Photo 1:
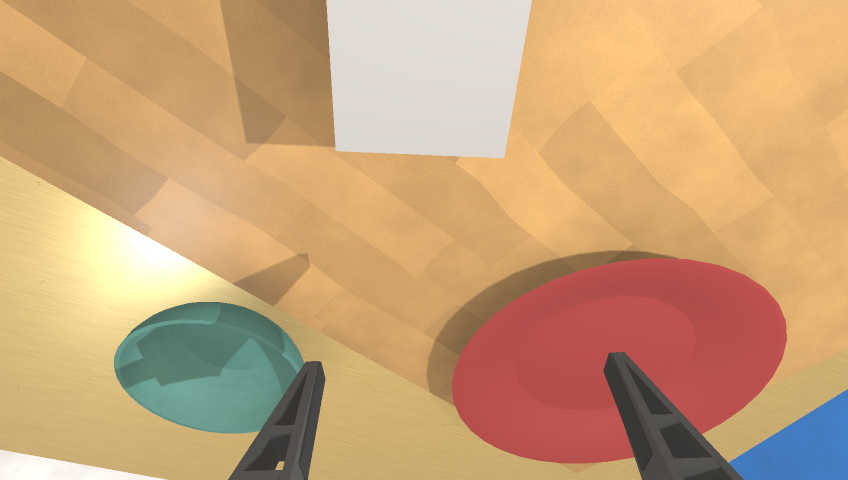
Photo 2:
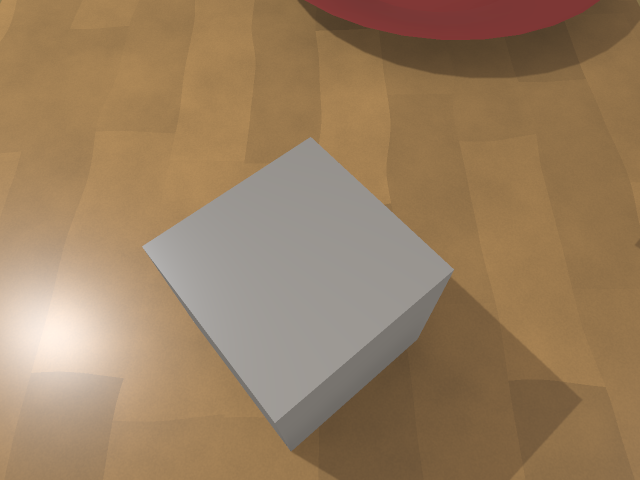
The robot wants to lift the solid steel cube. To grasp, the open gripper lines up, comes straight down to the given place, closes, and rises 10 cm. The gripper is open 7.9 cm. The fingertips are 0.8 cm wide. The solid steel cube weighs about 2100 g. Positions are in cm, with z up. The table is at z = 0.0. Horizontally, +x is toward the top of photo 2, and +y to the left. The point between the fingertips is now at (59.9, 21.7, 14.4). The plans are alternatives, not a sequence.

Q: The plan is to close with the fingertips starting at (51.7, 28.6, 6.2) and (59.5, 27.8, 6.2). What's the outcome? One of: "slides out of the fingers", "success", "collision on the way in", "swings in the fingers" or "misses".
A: slides out of the fingers

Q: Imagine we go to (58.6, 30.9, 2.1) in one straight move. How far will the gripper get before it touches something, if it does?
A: About 10.1 cm
